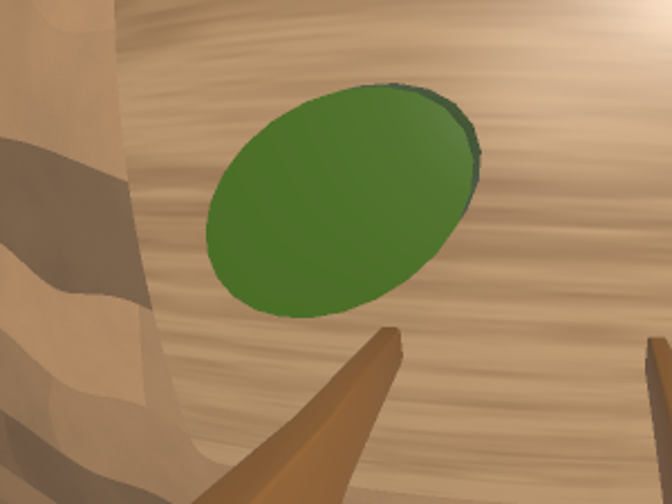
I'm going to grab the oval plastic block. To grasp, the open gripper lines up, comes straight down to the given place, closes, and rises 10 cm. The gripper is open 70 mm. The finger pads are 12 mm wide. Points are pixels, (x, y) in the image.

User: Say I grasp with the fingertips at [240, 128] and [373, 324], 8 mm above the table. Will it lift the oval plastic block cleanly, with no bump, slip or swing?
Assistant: Yes.
